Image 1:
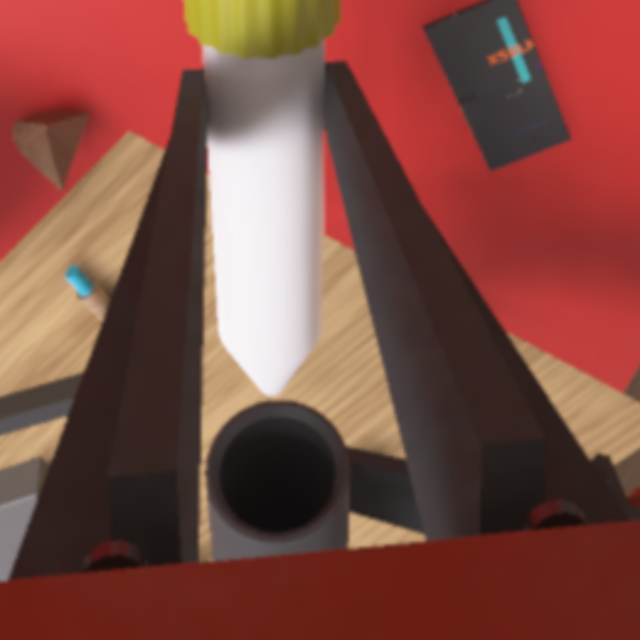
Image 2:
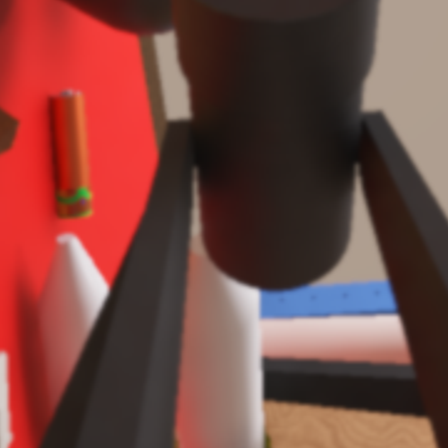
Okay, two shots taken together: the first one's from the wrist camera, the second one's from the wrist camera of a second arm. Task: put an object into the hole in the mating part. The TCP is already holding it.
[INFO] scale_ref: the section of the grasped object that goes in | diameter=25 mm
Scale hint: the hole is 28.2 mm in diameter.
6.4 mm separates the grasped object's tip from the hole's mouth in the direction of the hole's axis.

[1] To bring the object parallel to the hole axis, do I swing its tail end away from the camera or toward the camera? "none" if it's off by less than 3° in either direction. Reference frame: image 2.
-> none
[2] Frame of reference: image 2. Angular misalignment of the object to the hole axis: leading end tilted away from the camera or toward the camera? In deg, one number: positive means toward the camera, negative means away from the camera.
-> -1
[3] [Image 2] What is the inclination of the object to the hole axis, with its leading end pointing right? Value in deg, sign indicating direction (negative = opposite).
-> 0
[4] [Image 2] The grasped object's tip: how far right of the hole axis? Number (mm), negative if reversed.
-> -17
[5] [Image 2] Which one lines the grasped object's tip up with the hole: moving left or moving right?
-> right
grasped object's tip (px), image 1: (272, 384)
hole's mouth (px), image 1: (277, 466)
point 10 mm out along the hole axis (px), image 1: (276, 439)
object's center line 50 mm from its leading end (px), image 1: (268, 238)
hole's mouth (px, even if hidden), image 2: (276, 223)
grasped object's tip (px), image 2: (203, 243)
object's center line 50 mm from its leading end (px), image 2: (213, 353)
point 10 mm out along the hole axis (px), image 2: (276, 248)
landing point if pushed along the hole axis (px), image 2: (201, 227)
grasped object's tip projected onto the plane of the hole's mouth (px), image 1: (272, 400)
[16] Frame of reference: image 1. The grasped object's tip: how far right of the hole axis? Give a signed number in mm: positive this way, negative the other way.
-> -1
